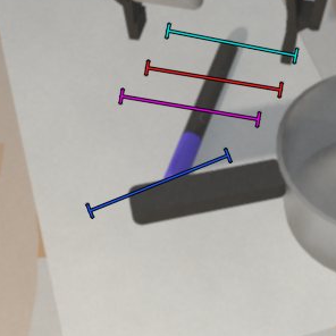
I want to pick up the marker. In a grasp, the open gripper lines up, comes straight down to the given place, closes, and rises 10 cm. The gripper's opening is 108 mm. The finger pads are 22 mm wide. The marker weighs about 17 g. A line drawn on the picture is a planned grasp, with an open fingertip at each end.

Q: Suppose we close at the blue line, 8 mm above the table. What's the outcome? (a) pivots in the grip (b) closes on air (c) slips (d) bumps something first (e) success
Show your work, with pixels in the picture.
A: Open fingertips: [89, 210] and [228, 155]
Way in: clear.
The fingers overlap it by 8 mm from their tips.
They meet a corner or a slope.
That's too steep for friction to hold.
Answer: c
